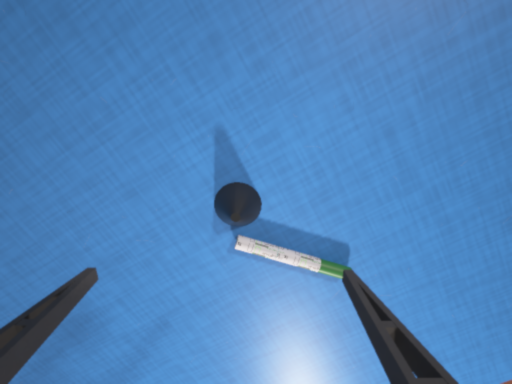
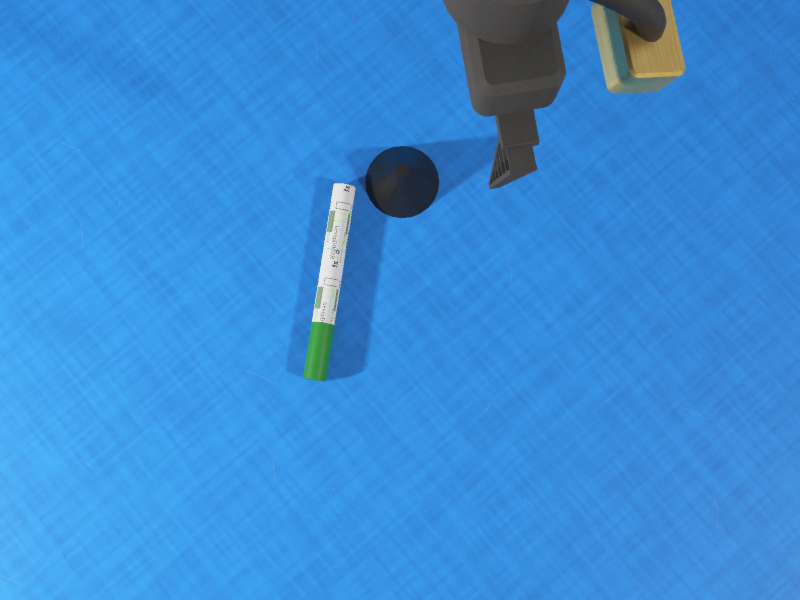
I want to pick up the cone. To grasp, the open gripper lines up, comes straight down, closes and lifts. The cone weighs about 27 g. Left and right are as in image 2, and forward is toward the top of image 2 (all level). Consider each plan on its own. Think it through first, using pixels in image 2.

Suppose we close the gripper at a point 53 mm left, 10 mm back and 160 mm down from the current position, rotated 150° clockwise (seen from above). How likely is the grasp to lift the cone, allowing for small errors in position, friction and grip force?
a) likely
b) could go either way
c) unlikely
Open fingertips: (345, 137) and (430, 238)
Their height above the table: 18 mm
Way in: clear.
The fingers overlap it by 6 mm from their tips.
They meet a corner or a slope.
That's too steep for friction to hold.
Answer: c

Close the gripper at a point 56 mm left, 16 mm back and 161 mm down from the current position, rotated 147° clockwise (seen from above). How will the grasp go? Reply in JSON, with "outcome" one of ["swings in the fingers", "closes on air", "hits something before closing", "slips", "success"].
Open fingertips: (337, 148) and (428, 244)
Their height above the table: 16 mm
Way in: clear.
Between the pads: nothing. They close 1 mm to the side of it.
Answer: {"outcome": "closes on air"}
